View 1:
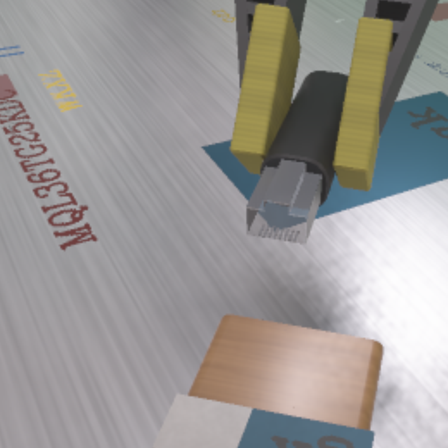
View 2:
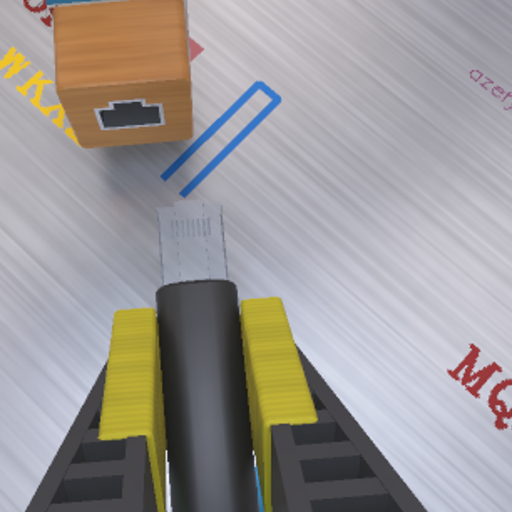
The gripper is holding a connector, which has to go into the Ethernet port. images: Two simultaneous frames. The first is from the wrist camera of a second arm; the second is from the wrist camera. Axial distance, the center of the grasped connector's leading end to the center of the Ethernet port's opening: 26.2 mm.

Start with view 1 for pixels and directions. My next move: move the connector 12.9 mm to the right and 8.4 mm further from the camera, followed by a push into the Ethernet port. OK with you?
Yes. It's already straight, so go ahead.
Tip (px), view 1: [276, 226]
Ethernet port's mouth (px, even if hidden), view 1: [299, 378]
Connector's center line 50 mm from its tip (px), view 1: [325, 107]
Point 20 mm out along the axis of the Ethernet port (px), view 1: [322, 300]
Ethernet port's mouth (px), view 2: [130, 117]
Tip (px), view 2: [189, 210]
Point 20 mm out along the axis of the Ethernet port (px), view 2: [136, 206]
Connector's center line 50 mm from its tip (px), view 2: [213, 489]
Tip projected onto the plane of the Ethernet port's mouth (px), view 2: [178, 83]
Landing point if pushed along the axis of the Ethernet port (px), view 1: [236, 321]
